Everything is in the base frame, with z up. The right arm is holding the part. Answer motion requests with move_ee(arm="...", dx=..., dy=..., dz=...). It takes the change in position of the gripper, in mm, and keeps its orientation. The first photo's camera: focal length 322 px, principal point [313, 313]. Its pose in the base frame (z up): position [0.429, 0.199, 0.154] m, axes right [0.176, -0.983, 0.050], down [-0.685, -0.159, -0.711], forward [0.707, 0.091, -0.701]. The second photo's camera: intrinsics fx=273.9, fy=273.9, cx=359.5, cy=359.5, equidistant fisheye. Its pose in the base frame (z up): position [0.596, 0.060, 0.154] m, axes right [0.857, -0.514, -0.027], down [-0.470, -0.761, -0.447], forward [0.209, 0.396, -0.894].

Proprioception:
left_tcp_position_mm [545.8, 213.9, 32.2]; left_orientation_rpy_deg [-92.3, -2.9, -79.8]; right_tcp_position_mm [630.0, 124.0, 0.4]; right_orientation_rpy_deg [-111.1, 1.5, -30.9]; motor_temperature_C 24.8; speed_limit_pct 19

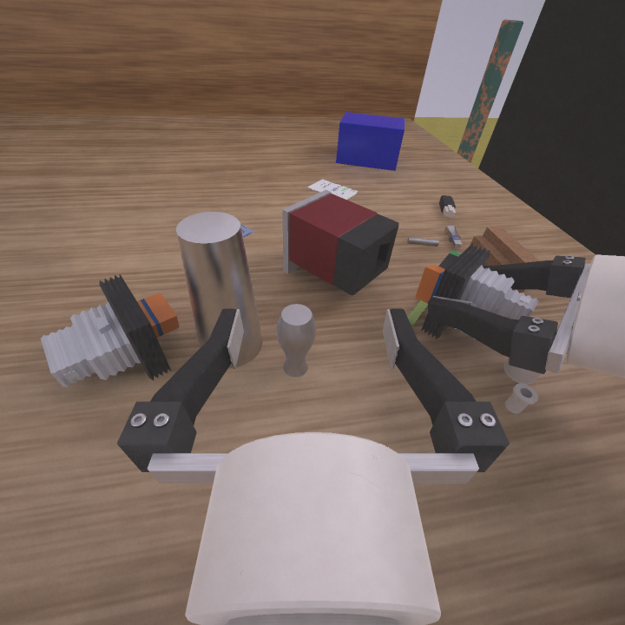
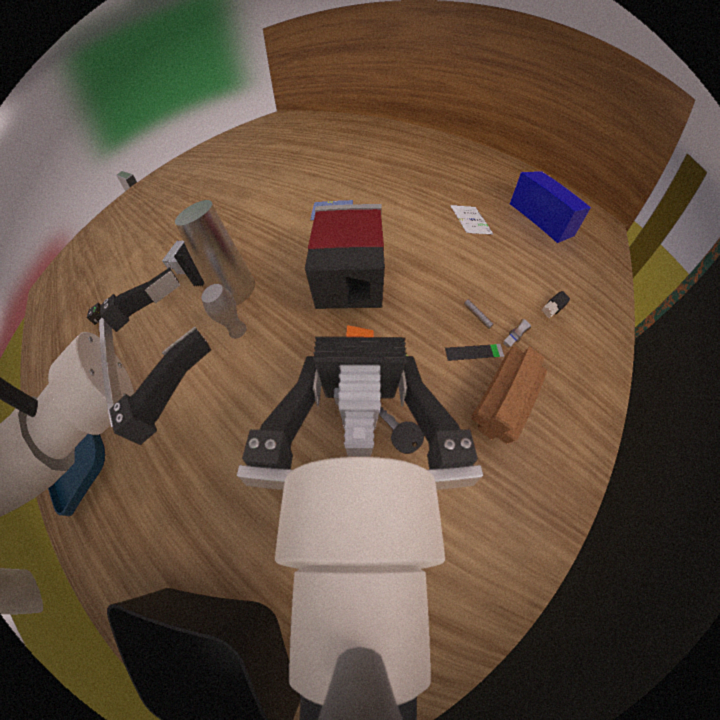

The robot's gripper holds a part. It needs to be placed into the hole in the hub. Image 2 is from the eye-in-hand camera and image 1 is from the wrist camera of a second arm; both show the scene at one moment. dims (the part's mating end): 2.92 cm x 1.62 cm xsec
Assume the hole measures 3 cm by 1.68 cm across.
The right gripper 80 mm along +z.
move_ee(arm="right", dx=0.0, dy=0.0, dz=80.0)
